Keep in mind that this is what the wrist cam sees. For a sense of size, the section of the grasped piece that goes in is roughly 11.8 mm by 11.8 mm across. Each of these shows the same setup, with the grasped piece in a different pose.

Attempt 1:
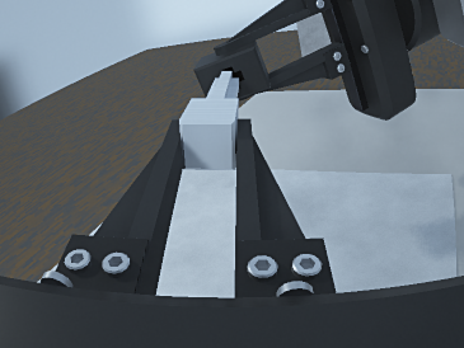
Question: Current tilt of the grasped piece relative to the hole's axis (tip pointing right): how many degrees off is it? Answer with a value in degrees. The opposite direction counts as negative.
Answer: 1
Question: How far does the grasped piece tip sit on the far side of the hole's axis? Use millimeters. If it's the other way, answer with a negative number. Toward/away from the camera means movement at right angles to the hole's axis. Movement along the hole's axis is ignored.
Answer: 2
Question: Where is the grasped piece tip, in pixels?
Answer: [227, 82]
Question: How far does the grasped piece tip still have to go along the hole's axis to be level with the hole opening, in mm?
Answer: 3 mm

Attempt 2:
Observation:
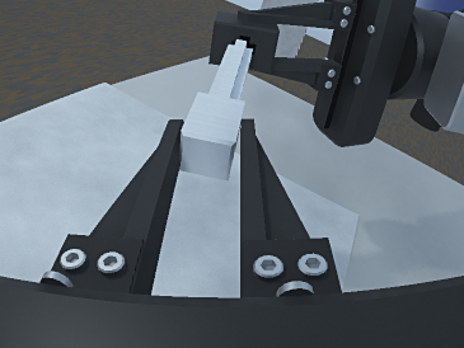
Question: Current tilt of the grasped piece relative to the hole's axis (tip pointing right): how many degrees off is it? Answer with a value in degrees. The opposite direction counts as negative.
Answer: 8
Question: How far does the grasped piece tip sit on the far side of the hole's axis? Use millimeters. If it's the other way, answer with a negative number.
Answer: -1
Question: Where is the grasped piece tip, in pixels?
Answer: [239, 51]
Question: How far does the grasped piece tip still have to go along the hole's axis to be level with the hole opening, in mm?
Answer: 10 mm

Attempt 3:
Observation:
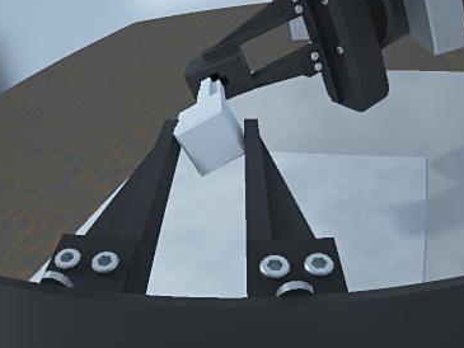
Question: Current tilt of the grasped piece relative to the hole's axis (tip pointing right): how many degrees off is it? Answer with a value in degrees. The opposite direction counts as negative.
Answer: -2
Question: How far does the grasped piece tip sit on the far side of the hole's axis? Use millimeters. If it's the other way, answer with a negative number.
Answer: -5
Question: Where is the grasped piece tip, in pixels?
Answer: [211, 89]
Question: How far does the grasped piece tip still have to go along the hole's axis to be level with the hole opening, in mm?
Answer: 23 mm

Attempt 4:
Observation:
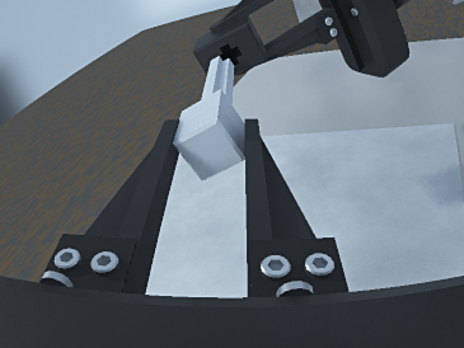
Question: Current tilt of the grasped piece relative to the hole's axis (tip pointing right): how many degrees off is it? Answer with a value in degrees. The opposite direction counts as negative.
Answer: 0
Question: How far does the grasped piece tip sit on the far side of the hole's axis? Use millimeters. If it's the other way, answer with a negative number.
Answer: 2
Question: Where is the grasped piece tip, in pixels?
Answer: [221, 67]
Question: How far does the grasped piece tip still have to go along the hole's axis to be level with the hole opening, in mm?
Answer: 15 mm

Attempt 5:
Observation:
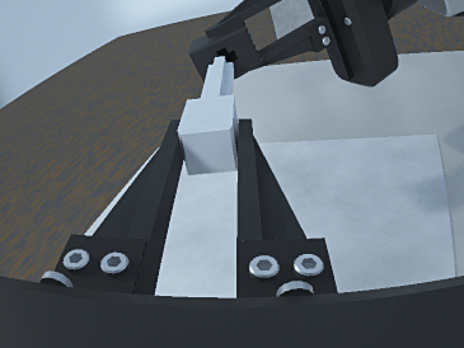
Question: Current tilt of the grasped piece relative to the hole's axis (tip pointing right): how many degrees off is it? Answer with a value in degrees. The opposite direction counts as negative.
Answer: 3
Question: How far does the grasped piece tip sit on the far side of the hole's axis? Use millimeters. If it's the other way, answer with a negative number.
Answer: 0
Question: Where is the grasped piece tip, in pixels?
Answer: [221, 68]
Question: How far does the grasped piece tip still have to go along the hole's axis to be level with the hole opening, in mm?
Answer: 14 mm

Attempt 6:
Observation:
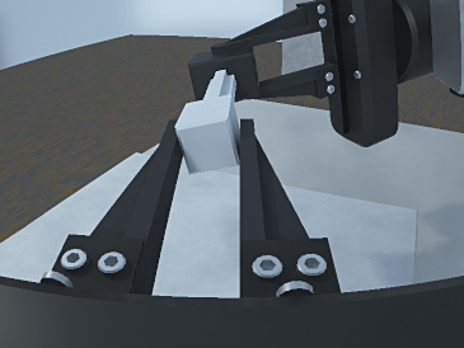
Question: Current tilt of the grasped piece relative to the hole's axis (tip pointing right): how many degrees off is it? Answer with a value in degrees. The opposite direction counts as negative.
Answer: 0
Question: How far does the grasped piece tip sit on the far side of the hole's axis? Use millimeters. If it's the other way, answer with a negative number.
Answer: 0
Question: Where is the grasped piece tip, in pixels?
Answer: [223, 81]
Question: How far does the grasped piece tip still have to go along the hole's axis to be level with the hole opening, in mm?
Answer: 1 mm

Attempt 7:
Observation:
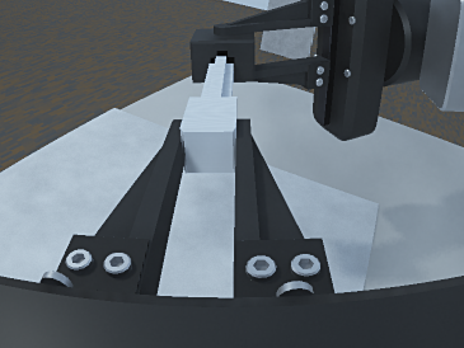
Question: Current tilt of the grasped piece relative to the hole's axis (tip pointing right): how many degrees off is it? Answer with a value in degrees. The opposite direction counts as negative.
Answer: 0
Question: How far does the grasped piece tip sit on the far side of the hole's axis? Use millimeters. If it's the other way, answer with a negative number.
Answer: 0
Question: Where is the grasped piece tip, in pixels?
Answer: [221, 68]
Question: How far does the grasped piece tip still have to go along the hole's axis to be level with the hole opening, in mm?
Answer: 9 mm

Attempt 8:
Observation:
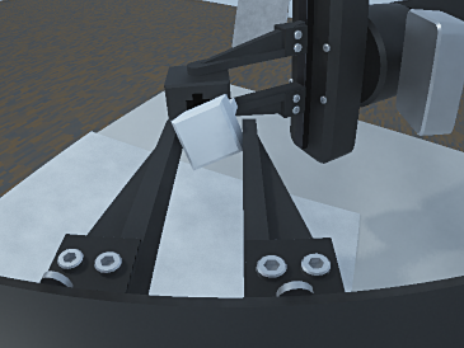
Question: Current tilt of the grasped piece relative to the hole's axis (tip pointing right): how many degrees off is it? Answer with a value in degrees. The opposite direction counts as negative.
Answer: 6
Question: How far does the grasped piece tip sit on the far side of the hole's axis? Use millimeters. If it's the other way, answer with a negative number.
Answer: 1
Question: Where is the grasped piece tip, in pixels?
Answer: [225, 106]
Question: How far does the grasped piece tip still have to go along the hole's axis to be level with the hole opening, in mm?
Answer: 3 mm
